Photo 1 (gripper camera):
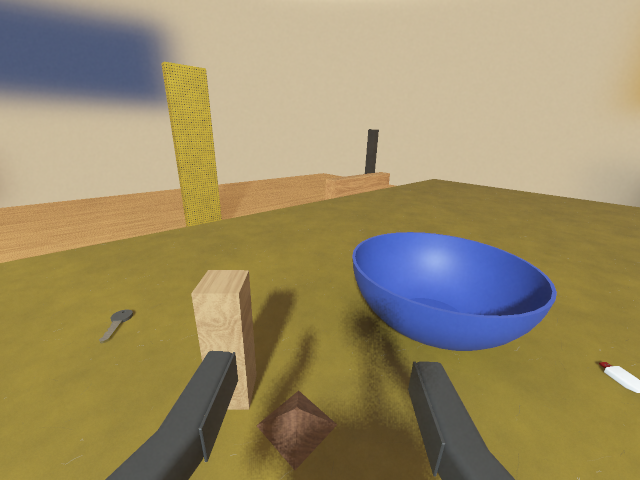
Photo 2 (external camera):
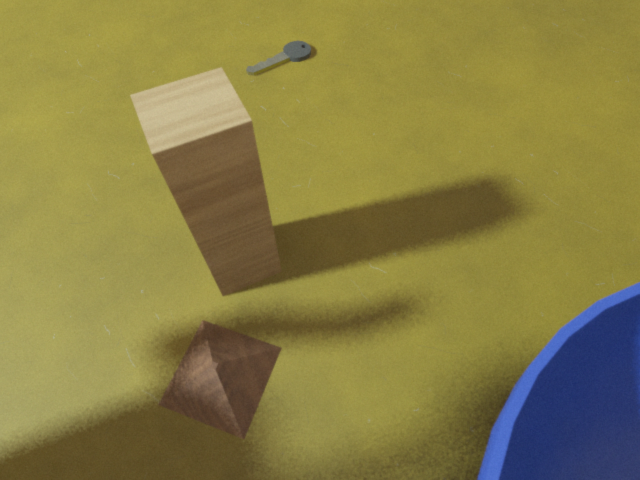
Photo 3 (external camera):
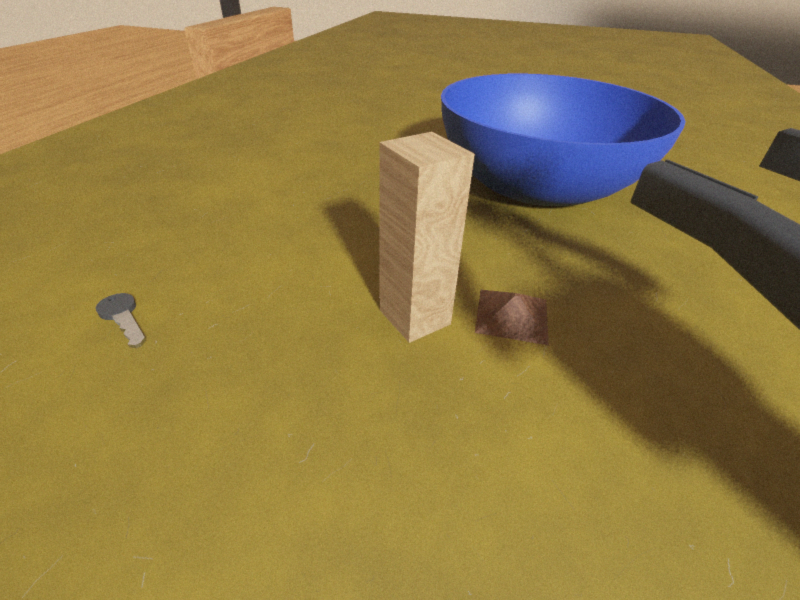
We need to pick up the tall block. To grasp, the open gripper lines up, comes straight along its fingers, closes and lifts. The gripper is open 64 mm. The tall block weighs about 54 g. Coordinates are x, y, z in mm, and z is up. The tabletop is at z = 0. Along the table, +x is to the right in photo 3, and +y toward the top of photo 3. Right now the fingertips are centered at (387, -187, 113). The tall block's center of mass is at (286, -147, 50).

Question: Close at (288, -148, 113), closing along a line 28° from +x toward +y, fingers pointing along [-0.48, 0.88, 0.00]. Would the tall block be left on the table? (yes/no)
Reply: yes

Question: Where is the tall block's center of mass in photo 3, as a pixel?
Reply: (419, 244)
